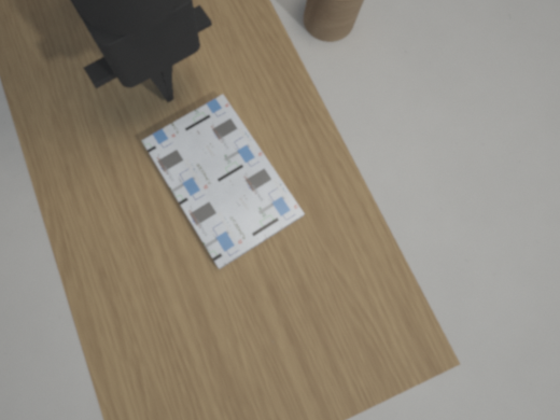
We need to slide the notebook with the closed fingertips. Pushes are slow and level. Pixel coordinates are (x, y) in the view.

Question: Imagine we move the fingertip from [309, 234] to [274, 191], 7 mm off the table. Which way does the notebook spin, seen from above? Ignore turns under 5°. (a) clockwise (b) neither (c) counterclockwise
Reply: c

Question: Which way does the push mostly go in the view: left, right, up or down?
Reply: up
